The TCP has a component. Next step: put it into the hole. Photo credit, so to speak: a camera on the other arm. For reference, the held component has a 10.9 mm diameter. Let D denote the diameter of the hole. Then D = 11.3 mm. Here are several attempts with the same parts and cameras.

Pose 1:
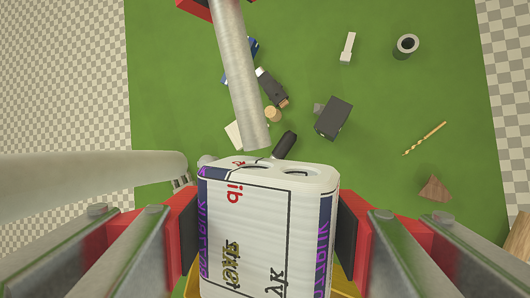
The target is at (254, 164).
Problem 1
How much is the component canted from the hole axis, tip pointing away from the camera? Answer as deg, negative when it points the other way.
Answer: -3.2

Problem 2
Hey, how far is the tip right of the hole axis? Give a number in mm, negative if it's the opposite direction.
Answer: 1.0

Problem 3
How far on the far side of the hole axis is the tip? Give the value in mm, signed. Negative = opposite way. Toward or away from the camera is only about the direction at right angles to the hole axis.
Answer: 9.5

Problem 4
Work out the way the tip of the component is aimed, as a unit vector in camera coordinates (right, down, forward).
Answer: [0.22, 0.97, 0.11]

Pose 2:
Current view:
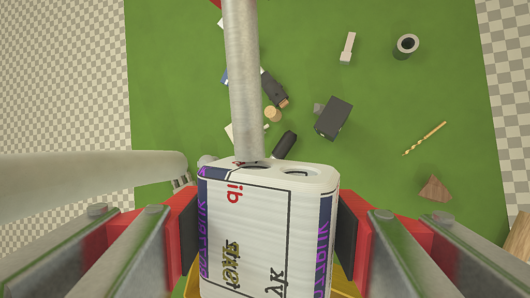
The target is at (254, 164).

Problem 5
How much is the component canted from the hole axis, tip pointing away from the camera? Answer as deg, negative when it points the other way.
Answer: 4.4

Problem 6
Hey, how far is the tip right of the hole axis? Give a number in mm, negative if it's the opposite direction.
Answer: -1.6

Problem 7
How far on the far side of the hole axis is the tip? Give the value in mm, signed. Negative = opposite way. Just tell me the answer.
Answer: 4.6

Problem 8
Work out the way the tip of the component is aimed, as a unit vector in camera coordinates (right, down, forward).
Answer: [0.05, 0.97, 0.24]

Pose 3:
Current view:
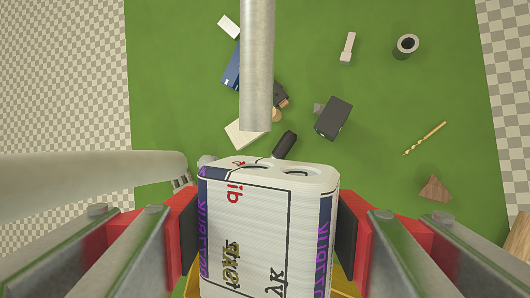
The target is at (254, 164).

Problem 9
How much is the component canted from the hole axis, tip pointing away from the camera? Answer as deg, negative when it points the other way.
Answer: 0.0

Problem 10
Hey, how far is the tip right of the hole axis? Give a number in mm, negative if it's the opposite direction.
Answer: 0.0

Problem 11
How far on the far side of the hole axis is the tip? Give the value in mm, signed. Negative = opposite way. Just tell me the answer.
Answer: 0.0

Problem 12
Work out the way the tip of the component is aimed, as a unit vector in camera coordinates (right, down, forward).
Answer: [-0.03, 0.99, 0.16]

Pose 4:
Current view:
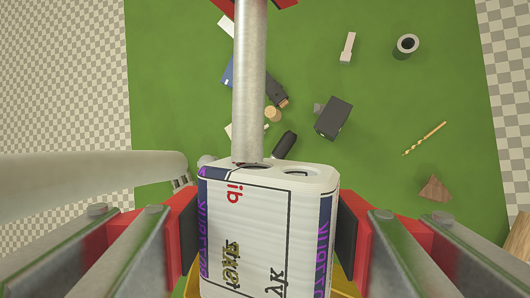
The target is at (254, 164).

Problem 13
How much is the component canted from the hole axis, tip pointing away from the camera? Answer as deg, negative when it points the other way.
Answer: -7.3

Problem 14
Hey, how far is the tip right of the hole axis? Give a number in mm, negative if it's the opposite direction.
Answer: -2.6

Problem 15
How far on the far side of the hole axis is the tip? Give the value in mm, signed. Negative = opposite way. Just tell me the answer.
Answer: -0.1

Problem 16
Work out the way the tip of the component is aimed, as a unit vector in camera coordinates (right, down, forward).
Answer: [-0.03, 1.00, 0.03]

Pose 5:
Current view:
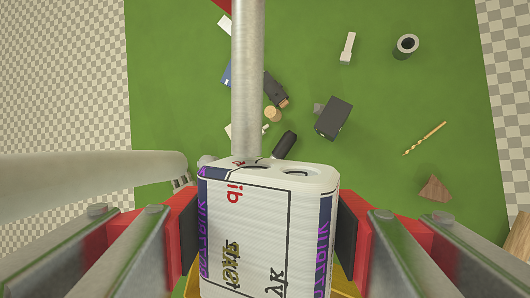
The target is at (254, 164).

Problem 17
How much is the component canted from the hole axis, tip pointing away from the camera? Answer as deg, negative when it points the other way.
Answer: 0.0

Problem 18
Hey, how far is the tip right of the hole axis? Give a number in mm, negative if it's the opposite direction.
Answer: -3.0

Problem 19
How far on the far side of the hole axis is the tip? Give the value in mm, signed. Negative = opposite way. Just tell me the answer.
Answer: 4.8

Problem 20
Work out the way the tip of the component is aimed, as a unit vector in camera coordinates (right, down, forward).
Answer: [-0.03, 0.99, 0.16]

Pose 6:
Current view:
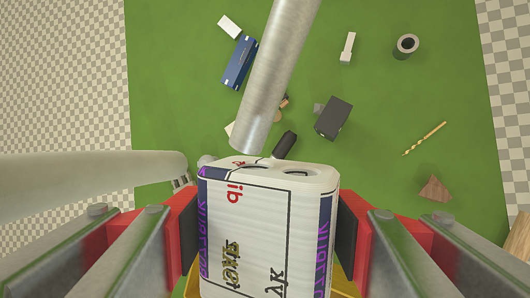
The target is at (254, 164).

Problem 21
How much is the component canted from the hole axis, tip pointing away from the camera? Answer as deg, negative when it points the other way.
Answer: 16.9

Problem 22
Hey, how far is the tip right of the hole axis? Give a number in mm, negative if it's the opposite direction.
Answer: -3.3

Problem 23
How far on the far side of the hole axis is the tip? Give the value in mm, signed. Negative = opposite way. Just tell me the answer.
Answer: -3.8

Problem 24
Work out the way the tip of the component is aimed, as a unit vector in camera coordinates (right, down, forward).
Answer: [-0.34, 0.85, 0.40]

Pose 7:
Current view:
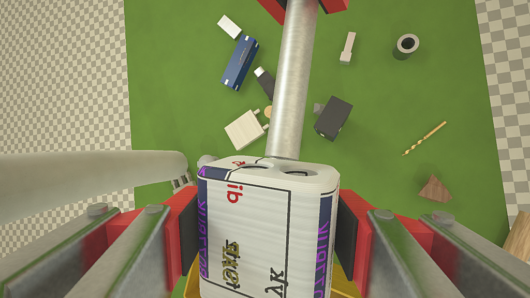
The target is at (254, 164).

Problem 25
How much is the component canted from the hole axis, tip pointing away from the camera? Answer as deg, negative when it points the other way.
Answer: -15.3

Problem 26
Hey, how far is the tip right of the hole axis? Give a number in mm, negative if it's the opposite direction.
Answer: 8.7

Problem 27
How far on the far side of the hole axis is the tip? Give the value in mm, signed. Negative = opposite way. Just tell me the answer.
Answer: -4.1

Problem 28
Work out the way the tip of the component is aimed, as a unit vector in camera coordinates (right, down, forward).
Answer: [-0.14, 0.98, -0.10]
